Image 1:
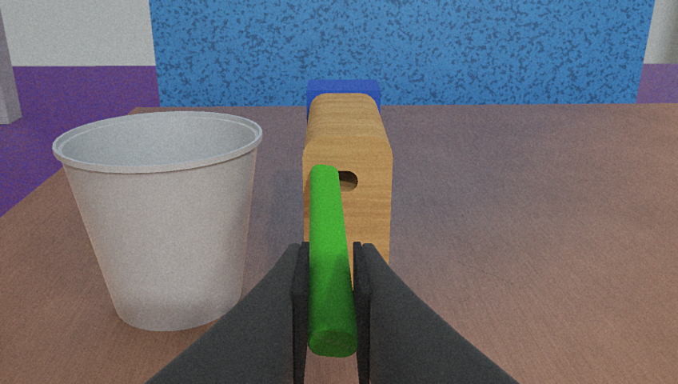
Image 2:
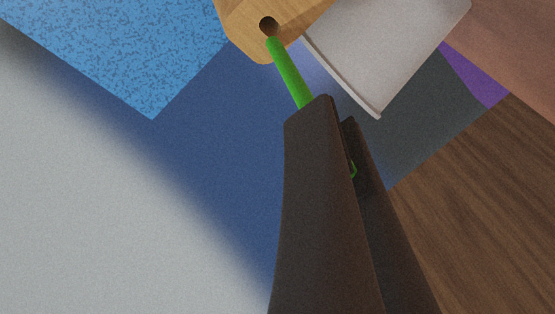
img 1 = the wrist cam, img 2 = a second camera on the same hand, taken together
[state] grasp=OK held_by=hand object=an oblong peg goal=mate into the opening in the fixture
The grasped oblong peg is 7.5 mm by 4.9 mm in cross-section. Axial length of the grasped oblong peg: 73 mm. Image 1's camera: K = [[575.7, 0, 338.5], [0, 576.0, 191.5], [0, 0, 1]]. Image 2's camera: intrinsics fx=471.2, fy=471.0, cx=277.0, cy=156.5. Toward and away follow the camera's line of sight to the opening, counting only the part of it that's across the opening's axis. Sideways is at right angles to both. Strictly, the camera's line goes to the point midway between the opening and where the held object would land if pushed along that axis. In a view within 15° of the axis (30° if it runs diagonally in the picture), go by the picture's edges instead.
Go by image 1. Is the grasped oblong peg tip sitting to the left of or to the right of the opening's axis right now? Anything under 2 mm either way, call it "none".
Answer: left

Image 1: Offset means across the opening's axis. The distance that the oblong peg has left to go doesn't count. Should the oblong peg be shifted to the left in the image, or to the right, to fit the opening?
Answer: It should be shifted to the right.

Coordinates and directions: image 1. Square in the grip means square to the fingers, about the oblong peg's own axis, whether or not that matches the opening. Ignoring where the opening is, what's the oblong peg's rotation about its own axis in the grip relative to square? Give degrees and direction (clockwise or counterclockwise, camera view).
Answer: 7.6° clockwise

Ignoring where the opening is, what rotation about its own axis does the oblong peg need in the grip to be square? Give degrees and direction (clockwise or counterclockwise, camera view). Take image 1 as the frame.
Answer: 7.6° counterclockwise

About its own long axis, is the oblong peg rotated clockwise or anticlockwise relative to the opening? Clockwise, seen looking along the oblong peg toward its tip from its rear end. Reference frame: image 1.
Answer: clockwise

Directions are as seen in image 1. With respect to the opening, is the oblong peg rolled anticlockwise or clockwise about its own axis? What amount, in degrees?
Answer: 7.6° clockwise

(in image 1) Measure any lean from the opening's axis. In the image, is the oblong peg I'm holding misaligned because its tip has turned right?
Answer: No

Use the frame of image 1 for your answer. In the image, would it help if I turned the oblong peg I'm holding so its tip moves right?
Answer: Yes

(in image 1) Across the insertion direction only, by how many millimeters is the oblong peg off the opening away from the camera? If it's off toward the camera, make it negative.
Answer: -3.2 mm
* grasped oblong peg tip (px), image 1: [324, 173]
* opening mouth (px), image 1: [342, 181]
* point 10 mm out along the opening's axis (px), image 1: [342, 195]
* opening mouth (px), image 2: [270, 27]
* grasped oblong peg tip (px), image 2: [274, 45]
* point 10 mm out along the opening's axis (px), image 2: [276, 38]
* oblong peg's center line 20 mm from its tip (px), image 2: [287, 69]
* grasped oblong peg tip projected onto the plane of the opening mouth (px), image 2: [272, 42]
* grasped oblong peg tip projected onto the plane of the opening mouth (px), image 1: [324, 170]

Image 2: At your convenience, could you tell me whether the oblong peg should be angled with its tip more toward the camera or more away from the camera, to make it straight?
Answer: Toward

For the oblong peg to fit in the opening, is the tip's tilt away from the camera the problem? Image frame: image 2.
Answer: Yes
